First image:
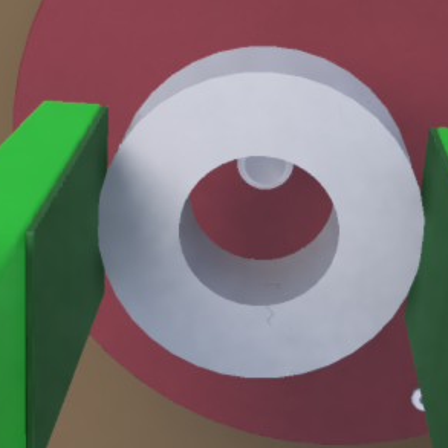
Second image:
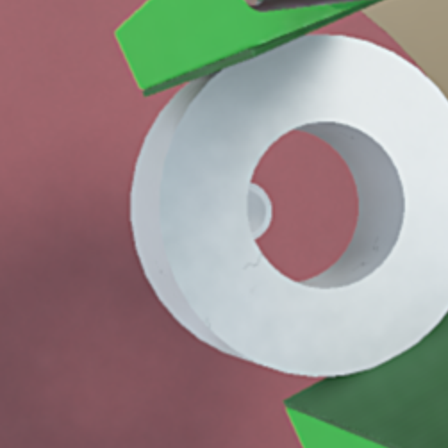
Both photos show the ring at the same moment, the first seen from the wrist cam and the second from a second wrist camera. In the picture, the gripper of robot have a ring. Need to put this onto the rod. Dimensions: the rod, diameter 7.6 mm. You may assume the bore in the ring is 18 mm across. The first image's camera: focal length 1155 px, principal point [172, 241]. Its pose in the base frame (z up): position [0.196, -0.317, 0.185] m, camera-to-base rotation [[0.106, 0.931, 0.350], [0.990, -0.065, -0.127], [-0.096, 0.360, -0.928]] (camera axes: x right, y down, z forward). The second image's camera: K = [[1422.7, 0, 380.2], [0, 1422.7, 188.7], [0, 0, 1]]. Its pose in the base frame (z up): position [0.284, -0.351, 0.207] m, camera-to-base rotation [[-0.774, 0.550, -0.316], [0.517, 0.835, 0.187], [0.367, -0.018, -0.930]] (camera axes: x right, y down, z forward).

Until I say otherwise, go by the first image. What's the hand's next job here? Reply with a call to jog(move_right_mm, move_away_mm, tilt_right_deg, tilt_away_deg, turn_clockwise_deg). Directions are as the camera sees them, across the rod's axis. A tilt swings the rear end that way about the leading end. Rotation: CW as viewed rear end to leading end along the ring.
jog(0.2, 1.0, 0, 0, 0)
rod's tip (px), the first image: [265, 165]
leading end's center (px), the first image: [261, 192]
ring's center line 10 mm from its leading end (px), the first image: [259, 220]
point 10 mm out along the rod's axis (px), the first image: [263, 188]
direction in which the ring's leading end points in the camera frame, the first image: [0.10, -0.36, 0.93]
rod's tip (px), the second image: [245, 211]
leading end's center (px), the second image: [286, 206]
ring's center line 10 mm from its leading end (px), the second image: [314, 205]
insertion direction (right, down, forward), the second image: [-0.37, 0.02, 0.93]
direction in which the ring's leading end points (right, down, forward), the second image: [-0.37, 0.02, 0.93]
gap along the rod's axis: 14.7 mm
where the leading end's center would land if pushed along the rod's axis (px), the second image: [251, 206]
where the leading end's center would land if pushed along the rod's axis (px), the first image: [264, 158]
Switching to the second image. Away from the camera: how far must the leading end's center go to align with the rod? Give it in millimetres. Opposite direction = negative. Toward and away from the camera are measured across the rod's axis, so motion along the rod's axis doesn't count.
-0.8
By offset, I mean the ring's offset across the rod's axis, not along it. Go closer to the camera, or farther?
Closer.
